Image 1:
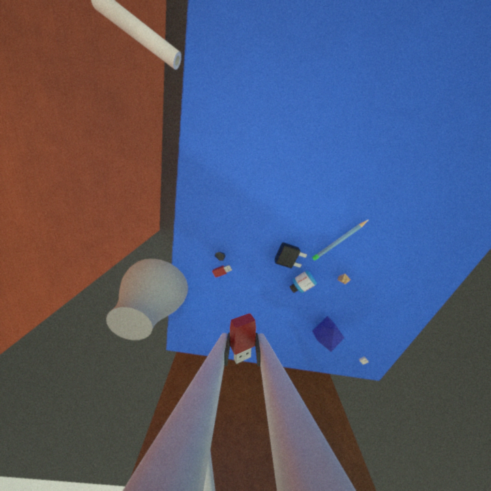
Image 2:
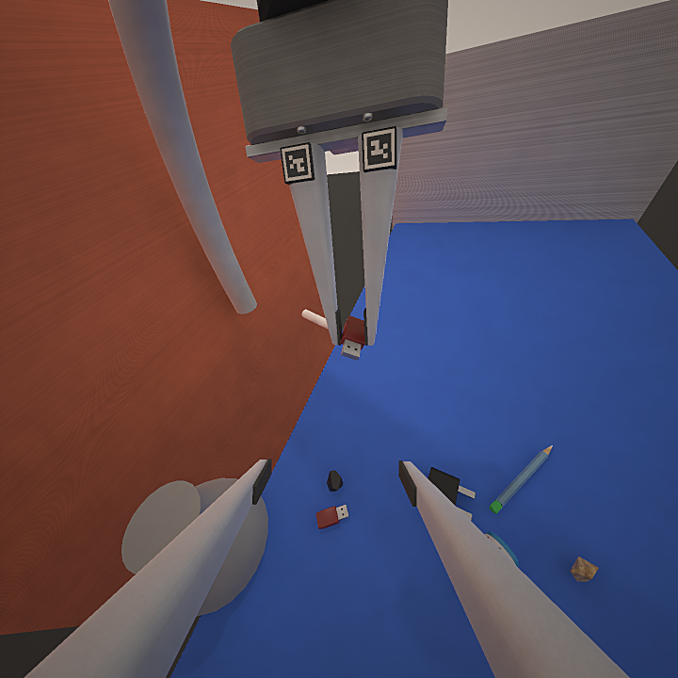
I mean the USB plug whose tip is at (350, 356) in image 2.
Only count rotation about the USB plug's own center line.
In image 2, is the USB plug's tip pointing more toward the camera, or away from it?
Toward
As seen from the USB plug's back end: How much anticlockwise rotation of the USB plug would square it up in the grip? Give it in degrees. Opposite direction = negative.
-27.1
